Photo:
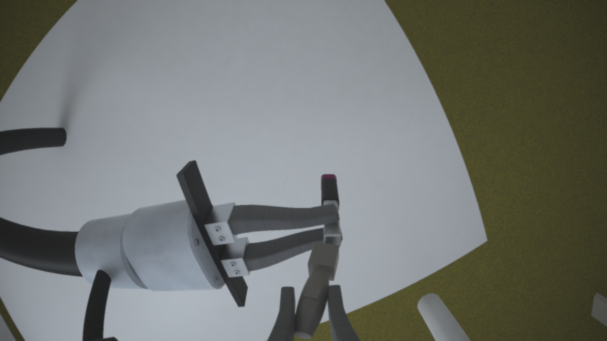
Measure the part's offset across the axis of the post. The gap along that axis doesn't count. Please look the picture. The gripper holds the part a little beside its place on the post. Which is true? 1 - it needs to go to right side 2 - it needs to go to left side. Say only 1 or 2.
1
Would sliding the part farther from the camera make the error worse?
Yes
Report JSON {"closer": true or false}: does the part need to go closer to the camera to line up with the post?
{"closer": true}
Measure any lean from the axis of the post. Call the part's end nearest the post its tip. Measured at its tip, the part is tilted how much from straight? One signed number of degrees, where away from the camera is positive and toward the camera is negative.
-11.5°
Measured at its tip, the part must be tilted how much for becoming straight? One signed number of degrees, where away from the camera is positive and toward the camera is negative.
+11.5°
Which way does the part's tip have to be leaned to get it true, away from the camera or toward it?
Away
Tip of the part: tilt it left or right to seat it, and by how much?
Left by 13.2°
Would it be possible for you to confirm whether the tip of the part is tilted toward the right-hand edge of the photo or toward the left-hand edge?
It is tilted toward the right-hand edge.
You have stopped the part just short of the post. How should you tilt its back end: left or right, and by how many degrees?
Right, 13.2°
